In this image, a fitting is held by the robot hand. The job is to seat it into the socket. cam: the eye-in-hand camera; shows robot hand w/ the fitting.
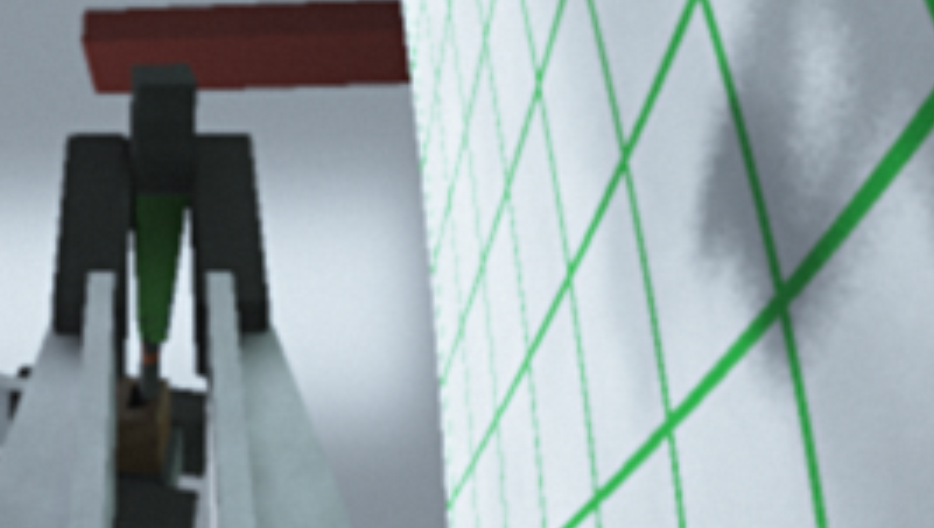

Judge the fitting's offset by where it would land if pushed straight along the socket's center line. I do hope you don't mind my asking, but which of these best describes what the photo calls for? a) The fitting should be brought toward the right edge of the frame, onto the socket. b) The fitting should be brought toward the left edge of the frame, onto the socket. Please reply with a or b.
b
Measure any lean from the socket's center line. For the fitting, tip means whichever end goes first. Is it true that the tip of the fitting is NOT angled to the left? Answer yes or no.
no
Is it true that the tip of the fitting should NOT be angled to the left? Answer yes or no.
yes
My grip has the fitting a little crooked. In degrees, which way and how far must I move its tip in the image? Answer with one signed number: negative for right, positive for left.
-4.3°
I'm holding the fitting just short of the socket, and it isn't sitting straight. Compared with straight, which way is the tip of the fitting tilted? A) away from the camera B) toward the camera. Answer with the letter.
B
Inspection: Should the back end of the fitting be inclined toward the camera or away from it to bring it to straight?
The back end should be inclined 8.0° toward the camera.
